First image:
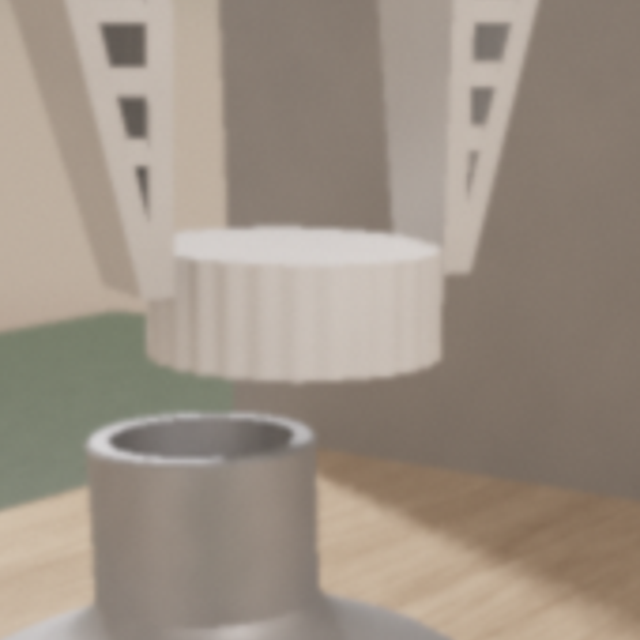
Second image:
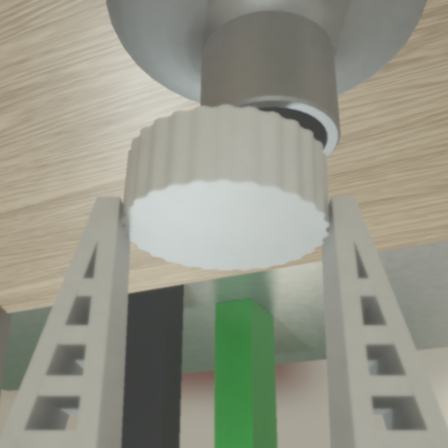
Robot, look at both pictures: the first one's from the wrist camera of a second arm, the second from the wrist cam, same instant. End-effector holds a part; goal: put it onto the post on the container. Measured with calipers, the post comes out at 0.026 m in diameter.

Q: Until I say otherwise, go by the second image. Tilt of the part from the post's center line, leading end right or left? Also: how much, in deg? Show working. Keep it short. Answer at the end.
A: Leading end at [227, 166]
10 mm back along its center line: [225, 220]
If it were straight, that would be at [227, 220]
The difference has a component of 1.8 px left
At about 6.29 px/mm, that's 1.8 / 6.29 = 0.3 mm
Its rear end leans asin(0.3 / 10) = 2° that way, so its leading end points right
Final answer: 2° right
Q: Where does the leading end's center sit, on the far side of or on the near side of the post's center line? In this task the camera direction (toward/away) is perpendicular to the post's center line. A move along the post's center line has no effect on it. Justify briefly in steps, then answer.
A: The second image: leading end at [227, 166], post at [269, 142]
The first image: leading end at [295, 353], post at [201, 436]
Let g be the gap along the axis, d the offset away from the second image's camera, and s the offset to the right in the second image
s ≈ -7.5 mm
In the second image it looks 3.5 mm out along the axis: 0.84 g + 0.55 d + 0.02 s = 3.5
In the first image it looks 9.0 mm out along the axis: 0.97 g + 0.21 d - 0.1 s = 9.0
Solving: g = 10.6 mm, d = -9.5 mm
Final answer: near side
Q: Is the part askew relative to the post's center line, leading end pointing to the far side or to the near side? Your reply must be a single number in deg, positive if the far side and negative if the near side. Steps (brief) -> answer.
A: Leading end at [227, 166]
10 mm back along its center line: [225, 220]
If it were straight, that would be at [227, 220]
The difference has a component of 0.2 px to the near side
At about 2.8 px/mm, that's 0.2 / 2.8 = 0.1 mm
Its rear end leans asin(0.1 / 10) = 1° that way, so its leading end points to the far side
Final answer: +1
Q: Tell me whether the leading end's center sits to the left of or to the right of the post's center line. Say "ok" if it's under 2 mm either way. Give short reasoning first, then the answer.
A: Leading end at [227, 166], post at [269, 142]
Gap along the axis ≈ 10.4 mm
Pushed straight on, it lands at [227, 113]
Its miss has a component of 42.0 px left
Scale that way ≈ 5.61 px/mm
Offset = 42.0 / 5.61 = 7.5 mm
Final answer: left
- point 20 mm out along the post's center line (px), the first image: [194, 263]
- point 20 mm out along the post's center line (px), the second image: [272, 241]
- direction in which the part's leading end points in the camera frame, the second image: [0.03, -0.93, 0.37]
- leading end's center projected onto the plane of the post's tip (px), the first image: [298, 443]
